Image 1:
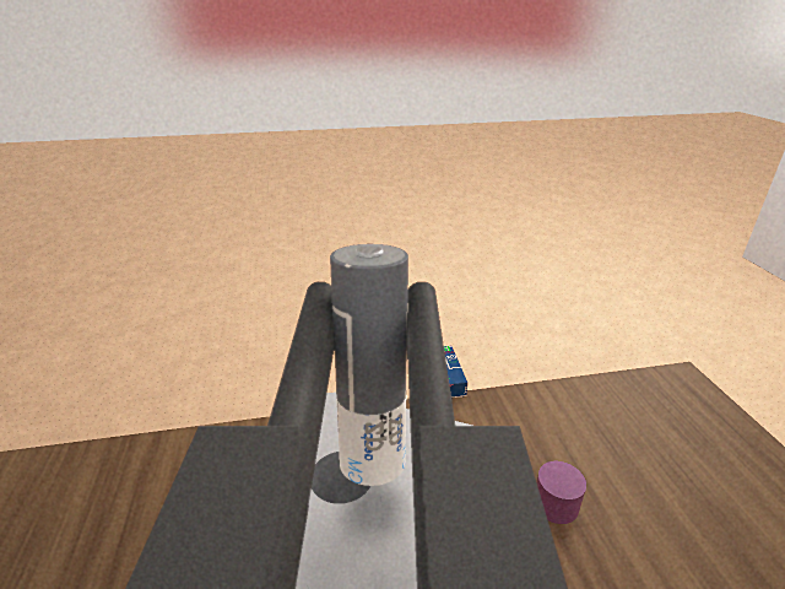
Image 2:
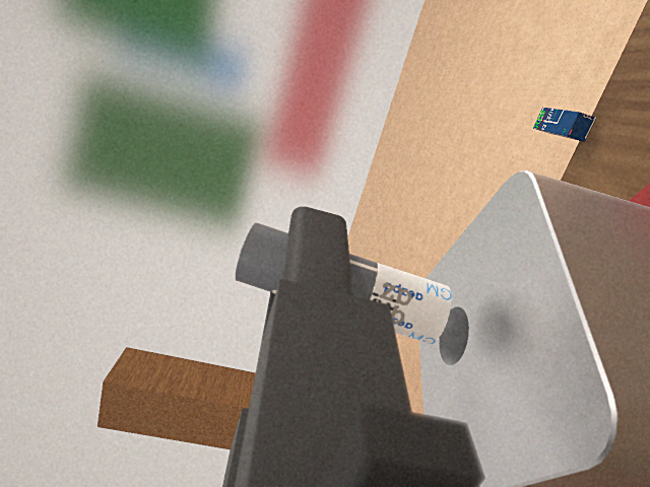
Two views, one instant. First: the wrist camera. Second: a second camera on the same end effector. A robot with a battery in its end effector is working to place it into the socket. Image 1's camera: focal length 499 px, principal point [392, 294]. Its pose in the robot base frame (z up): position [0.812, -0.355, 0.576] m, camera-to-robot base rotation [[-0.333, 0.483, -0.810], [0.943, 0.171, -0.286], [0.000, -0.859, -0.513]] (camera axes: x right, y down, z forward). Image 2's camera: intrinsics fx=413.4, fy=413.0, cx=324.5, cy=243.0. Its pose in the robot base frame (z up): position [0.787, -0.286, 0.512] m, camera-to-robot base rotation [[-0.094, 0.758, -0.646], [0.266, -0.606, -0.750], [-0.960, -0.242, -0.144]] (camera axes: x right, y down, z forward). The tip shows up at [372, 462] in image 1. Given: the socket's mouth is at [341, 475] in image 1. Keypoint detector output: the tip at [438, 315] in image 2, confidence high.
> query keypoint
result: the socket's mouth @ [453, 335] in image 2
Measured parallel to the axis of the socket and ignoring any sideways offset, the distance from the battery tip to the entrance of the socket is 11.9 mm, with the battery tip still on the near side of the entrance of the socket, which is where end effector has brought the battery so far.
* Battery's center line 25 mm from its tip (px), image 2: [370, 292]
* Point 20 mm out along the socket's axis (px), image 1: [338, 433]
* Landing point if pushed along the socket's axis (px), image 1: [373, 487]

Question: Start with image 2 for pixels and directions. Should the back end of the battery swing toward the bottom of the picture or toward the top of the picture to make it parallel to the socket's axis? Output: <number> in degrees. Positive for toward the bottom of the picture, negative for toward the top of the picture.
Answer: 5

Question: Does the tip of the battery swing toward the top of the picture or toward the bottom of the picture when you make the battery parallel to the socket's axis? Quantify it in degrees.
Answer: 5° up
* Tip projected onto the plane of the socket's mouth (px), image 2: [470, 322]
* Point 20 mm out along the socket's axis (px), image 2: [402, 324]

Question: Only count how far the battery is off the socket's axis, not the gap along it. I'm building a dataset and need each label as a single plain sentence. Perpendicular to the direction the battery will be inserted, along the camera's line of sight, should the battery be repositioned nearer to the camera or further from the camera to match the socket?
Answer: It should be repositioned further from the camera.

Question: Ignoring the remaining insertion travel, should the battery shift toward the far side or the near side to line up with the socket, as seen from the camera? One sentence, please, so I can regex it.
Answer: It should shift toward the far side.
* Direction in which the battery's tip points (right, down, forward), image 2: [0.95, 0.32, 0.02]
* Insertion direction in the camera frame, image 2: [0.96, 0.24, 0.14]
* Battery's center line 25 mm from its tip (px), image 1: [371, 396]

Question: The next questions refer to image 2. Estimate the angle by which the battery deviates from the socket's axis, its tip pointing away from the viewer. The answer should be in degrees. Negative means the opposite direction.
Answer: -7

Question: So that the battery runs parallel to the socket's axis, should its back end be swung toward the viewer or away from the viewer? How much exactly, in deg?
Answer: 7° toward

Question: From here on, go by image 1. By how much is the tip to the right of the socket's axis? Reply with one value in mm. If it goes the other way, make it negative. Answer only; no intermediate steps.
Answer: 10.3

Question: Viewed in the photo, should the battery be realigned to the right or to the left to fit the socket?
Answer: Left
